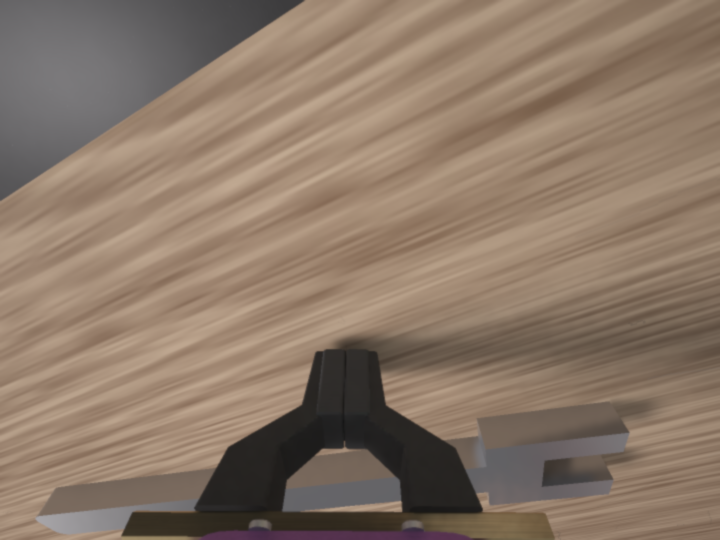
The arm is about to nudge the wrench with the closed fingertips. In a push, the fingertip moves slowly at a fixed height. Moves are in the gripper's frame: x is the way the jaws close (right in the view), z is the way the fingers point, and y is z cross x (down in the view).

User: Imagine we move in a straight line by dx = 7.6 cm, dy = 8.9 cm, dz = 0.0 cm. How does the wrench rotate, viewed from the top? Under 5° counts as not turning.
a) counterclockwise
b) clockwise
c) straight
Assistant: b
